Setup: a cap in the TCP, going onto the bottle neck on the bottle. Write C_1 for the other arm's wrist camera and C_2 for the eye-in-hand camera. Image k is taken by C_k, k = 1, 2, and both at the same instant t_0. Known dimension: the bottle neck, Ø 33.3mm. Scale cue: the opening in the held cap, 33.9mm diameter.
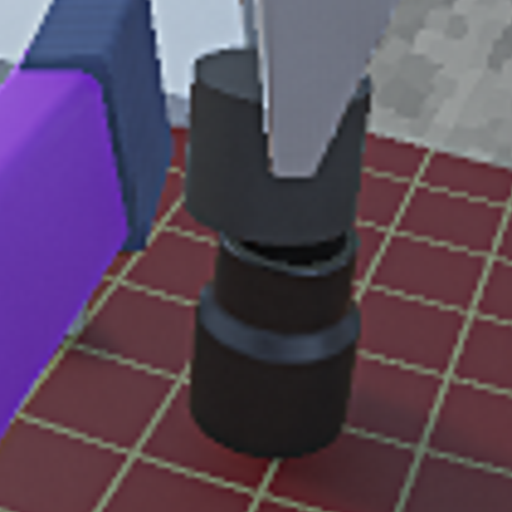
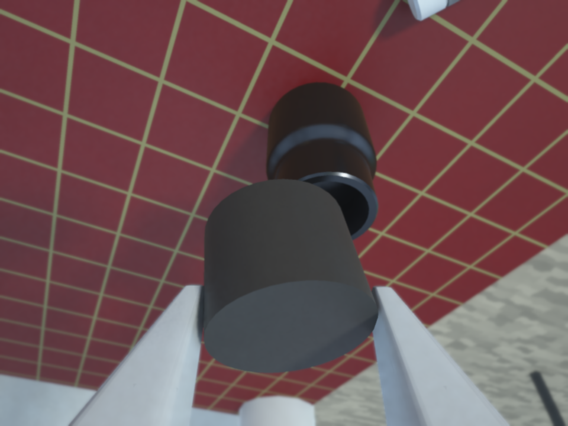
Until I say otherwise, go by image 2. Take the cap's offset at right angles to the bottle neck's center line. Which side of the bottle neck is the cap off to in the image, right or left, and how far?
Left, 15.3 mm
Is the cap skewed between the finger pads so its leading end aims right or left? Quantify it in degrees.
Left, 8.3°
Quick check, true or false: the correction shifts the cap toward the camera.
False
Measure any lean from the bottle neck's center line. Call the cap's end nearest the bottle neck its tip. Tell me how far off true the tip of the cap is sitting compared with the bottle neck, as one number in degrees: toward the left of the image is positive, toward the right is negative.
8.2°
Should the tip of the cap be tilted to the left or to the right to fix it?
The tip should be tilted to the right.
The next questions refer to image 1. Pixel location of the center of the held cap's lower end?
[269, 207]
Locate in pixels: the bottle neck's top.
[289, 231]
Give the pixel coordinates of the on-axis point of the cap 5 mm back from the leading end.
[271, 186]
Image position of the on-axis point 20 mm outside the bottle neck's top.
[299, 157]
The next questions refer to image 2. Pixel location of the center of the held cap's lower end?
[275, 233]
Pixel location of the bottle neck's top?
[326, 214]
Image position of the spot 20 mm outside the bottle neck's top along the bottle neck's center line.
[331, 263]
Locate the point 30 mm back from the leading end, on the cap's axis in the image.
[292, 332]
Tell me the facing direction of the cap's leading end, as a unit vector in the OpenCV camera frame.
[-0.14, -0.69, 0.71]
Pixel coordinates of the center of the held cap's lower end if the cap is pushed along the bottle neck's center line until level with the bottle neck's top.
[275, 193]
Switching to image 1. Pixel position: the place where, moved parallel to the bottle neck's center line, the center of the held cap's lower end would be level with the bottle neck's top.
[261, 270]
